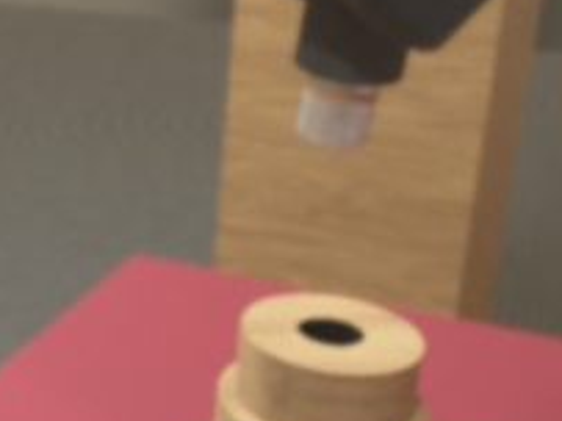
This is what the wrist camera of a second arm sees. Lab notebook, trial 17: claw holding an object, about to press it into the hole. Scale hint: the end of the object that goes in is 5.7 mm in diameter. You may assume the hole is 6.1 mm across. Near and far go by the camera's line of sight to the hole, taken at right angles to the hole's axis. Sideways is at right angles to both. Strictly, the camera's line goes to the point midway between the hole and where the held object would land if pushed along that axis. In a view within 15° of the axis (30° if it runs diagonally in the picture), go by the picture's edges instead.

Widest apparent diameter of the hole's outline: 69 px
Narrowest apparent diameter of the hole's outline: 28 px
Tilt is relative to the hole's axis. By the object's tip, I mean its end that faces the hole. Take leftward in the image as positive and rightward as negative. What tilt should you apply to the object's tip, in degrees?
-5°
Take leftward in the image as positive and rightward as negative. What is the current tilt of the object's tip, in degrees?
5°
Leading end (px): (332, 135)
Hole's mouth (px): (330, 331)
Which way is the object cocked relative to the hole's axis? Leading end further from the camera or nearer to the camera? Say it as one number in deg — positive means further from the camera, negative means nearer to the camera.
5
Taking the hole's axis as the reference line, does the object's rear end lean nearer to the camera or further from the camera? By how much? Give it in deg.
Nearer, 5 degrees
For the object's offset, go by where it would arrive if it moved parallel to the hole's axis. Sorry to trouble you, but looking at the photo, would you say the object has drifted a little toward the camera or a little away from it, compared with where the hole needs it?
toward
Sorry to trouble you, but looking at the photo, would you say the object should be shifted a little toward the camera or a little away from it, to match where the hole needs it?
away
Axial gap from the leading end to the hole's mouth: 20.2 mm
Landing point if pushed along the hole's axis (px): (305, 348)
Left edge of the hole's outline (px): (296, 326)
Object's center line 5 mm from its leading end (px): (344, 80)
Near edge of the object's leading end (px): (330, 148)
